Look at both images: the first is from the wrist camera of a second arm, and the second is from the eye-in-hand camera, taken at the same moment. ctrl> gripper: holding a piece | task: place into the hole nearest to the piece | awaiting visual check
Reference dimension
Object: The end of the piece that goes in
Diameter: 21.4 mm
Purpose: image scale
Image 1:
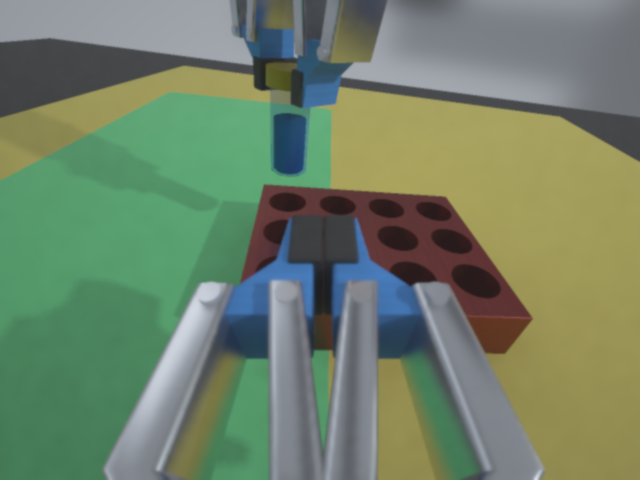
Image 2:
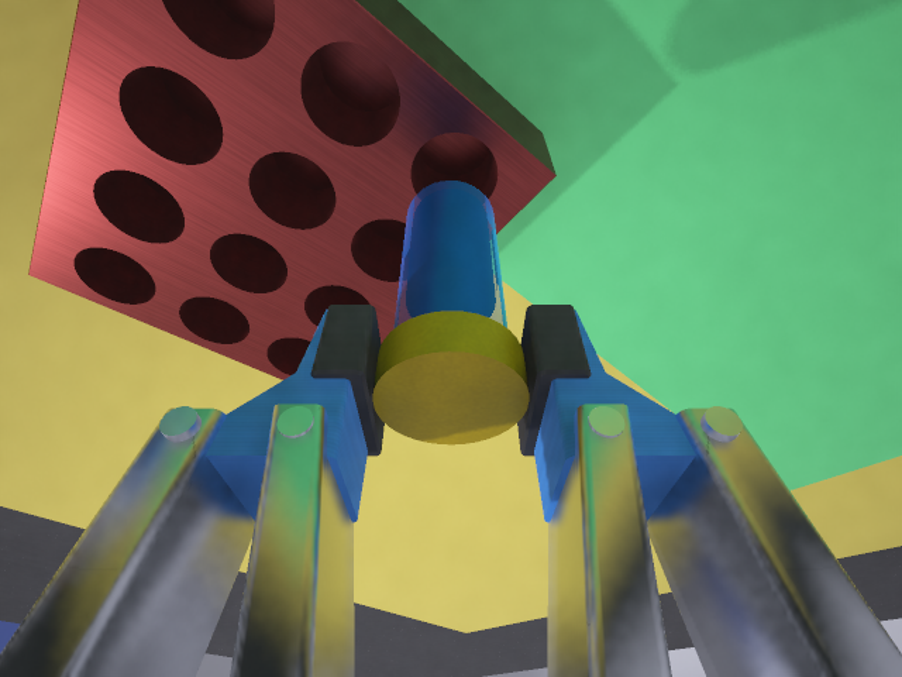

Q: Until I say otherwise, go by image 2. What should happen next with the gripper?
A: It's lined up and straight, so push it straight in.
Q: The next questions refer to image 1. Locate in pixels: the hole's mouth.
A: (287, 201)
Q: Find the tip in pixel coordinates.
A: (288, 169)
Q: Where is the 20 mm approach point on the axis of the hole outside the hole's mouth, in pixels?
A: (288, 173)
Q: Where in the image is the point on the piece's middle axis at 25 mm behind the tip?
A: (289, 128)
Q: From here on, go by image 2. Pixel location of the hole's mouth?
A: (454, 176)
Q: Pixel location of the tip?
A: (450, 219)
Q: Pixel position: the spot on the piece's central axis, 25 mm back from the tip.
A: (450, 284)
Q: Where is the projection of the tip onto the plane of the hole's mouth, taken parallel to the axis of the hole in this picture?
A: (450, 173)
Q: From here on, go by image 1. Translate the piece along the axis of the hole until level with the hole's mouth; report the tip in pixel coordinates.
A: (287, 202)
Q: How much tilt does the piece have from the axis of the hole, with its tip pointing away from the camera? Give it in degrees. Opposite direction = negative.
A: -0.1
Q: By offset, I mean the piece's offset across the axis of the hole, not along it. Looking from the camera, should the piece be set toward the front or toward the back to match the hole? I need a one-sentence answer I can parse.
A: It should be set toward the back.
